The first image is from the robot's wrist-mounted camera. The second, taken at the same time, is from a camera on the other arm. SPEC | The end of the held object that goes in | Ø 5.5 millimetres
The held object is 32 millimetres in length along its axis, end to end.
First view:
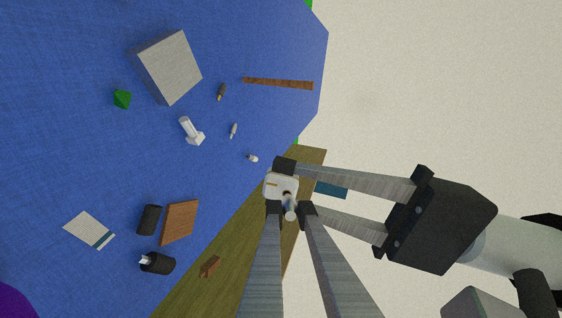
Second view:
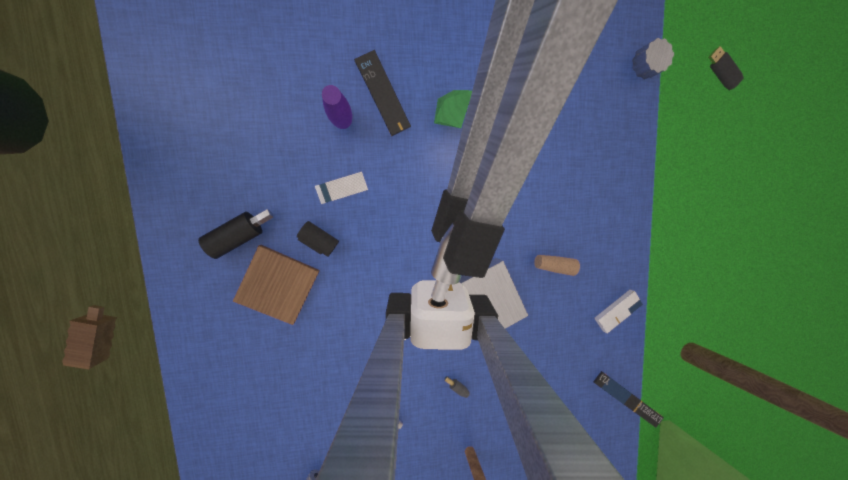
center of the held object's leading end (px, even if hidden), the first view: [287, 196]
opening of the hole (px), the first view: [286, 193]
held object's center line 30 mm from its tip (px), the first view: [290, 214]
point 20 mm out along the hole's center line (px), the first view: [285, 209]
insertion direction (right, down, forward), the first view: [0.09, -0.42, 0.90]
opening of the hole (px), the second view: [438, 302]
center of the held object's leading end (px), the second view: [437, 298]
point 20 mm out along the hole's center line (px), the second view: [441, 256]
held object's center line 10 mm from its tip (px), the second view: [444, 277]
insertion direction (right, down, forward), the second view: [-0.04, 0.93, 0.37]
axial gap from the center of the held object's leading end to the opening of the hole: 2.2 mm
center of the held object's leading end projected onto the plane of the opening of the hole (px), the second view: [436, 303]
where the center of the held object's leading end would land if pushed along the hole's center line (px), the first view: [287, 194]
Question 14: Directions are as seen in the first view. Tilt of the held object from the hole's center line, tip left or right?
left
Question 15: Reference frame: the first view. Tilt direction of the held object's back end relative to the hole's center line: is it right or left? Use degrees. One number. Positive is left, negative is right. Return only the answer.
-6
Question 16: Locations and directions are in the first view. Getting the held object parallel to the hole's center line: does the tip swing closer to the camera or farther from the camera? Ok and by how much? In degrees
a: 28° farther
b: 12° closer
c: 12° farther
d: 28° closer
b
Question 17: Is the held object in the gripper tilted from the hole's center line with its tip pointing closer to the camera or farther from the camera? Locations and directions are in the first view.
farther
